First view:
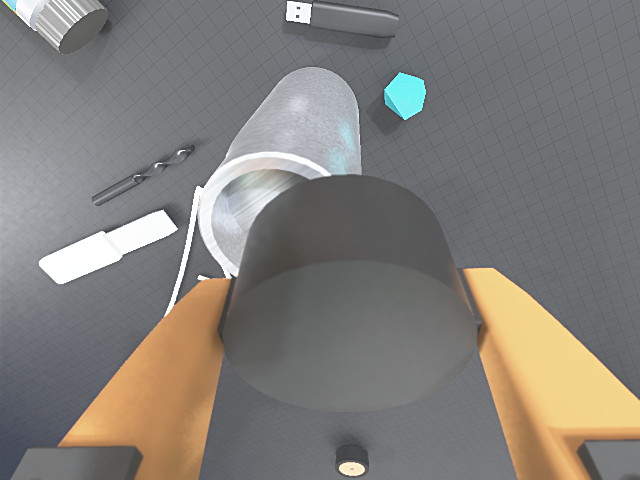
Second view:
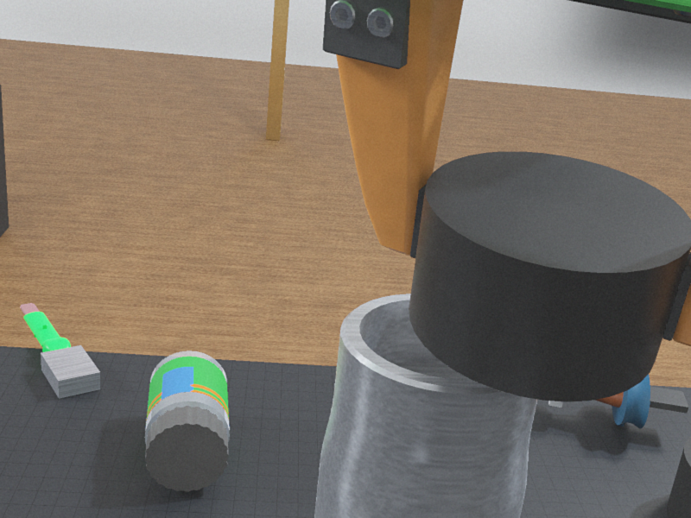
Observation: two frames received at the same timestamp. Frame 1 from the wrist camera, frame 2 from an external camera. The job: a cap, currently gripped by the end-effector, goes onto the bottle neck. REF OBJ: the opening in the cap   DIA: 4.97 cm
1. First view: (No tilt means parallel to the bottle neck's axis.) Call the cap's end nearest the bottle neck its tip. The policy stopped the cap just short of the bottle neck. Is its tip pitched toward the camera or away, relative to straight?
Its tip is pitched toward the camera.
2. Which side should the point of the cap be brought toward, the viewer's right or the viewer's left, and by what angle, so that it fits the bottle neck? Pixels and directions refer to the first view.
The viewer's right, 4°
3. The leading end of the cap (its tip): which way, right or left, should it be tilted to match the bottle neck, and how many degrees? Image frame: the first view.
Right, 4°
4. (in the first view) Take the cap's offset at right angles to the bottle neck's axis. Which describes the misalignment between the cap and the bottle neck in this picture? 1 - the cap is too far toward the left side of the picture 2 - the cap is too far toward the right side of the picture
2
